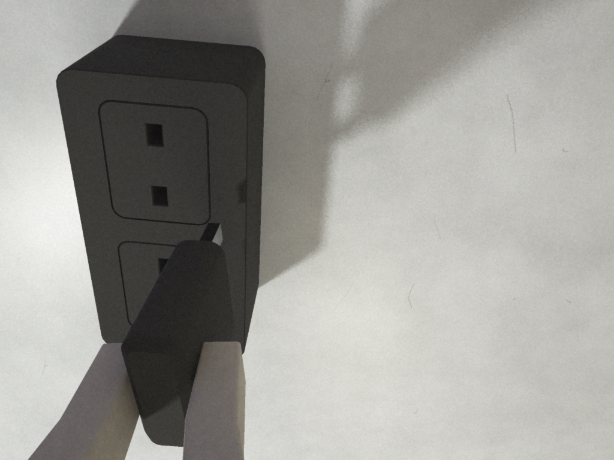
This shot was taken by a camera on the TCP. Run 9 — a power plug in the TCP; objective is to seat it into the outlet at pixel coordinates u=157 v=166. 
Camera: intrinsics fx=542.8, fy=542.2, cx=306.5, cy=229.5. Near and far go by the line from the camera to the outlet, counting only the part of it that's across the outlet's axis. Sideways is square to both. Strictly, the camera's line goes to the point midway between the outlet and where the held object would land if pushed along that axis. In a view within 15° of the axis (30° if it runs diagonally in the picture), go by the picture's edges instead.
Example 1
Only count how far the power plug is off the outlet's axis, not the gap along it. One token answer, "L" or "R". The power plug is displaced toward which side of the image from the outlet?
R

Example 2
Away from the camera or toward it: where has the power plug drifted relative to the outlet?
Away from it

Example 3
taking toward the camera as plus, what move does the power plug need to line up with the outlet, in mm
+15.4 mm

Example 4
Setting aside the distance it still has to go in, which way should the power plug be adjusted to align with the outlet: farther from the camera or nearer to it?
Nearer

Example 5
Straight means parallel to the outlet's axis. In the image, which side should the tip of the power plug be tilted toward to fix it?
Left

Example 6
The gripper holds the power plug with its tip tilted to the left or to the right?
The tip is tilted to the right.

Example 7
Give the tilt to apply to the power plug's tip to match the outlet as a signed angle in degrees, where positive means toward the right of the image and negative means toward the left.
-2°

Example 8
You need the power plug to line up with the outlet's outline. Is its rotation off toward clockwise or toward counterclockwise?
It's off toward counterclockwise.
